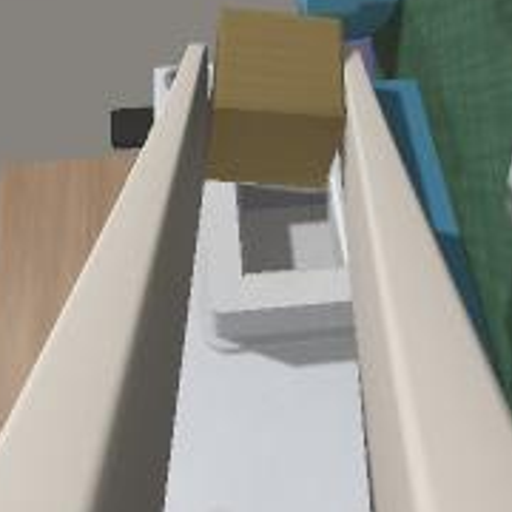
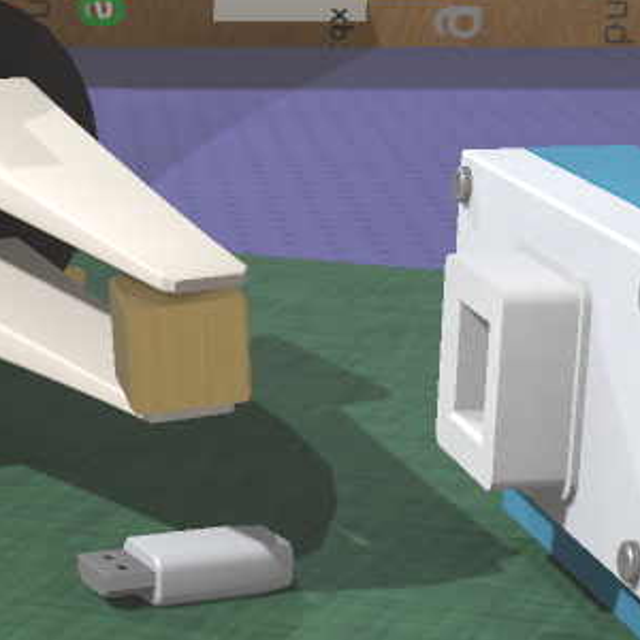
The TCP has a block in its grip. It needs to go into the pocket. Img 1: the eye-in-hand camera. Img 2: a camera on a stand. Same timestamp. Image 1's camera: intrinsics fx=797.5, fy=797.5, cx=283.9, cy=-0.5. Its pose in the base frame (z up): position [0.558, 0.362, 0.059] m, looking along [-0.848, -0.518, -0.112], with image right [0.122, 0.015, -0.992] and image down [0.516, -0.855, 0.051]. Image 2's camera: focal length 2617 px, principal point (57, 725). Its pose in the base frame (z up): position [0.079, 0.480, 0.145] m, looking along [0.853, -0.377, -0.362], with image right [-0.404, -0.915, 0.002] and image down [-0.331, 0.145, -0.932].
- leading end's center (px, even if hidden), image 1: (264, 136)
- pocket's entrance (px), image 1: (290, 221)
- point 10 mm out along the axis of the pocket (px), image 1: (293, 196)
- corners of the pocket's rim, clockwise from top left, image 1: (239, 183), (330, 176), (345, 262), (246, 271)
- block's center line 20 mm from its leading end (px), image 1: (282, 56)
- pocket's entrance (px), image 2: (468, 370)
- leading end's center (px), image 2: (238, 331)
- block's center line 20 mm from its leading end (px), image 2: (121, 345)
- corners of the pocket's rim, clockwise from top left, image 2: (455, 302), (487, 326), (480, 439), (449, 411)
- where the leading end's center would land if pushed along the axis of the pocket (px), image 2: (462, 324)
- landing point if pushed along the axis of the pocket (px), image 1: (258, 247)
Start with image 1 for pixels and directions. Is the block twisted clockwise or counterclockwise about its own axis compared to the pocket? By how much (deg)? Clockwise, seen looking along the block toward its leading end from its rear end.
clockwise, 6 degrees
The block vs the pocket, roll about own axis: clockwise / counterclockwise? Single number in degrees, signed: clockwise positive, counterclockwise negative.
6
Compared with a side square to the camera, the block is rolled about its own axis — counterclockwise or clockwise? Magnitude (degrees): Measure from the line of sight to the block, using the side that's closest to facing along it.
counterclockwise, 10 degrees
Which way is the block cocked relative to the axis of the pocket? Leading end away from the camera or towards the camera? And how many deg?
towards, 1 degree
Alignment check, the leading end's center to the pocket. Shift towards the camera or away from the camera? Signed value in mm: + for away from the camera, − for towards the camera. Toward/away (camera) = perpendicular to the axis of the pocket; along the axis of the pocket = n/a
6.0
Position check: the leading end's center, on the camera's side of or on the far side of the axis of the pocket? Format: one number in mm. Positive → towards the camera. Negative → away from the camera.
6.0
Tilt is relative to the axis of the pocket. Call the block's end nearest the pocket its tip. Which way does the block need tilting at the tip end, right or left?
Right
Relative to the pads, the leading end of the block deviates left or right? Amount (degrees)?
left, 8 degrees
